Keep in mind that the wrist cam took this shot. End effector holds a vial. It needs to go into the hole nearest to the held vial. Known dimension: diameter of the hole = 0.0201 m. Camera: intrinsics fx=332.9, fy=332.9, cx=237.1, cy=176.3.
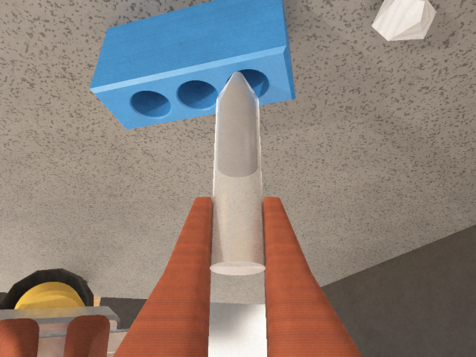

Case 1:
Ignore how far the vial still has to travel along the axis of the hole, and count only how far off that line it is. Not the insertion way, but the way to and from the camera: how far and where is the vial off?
7.2 mm too close to the camera
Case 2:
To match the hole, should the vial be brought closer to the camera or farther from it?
Farther
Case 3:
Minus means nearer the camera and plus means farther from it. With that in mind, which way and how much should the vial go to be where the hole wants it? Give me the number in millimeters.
+7.2 mm
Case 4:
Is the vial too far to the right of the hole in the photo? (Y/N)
N
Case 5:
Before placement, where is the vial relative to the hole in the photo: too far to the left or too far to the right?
It's too far to the left.
